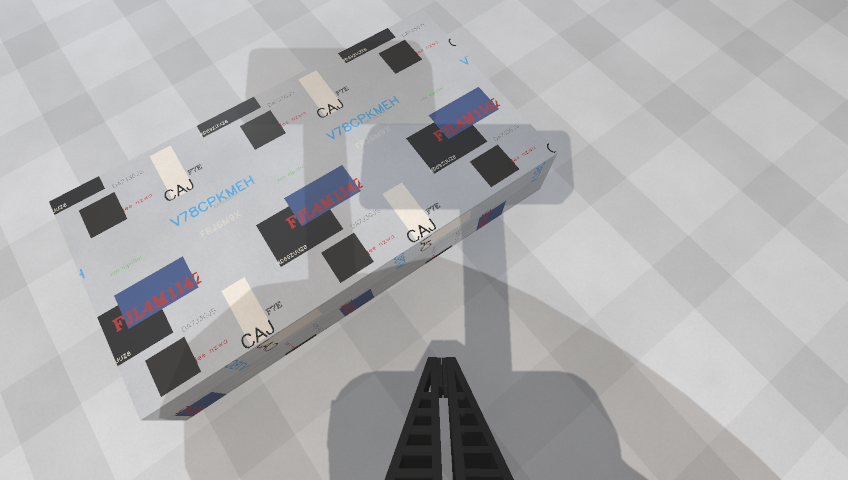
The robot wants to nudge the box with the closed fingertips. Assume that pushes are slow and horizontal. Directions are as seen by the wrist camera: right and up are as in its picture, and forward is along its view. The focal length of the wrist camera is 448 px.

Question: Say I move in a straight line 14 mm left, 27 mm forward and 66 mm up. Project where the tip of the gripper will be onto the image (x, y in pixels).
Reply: [404, 179]

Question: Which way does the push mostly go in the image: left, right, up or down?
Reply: up

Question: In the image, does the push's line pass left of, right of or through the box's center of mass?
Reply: Right of it

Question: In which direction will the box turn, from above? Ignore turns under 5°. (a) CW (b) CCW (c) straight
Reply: b

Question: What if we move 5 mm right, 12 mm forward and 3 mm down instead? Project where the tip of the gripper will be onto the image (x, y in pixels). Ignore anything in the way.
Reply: [453, 360]

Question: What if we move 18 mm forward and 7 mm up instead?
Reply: [439, 330]
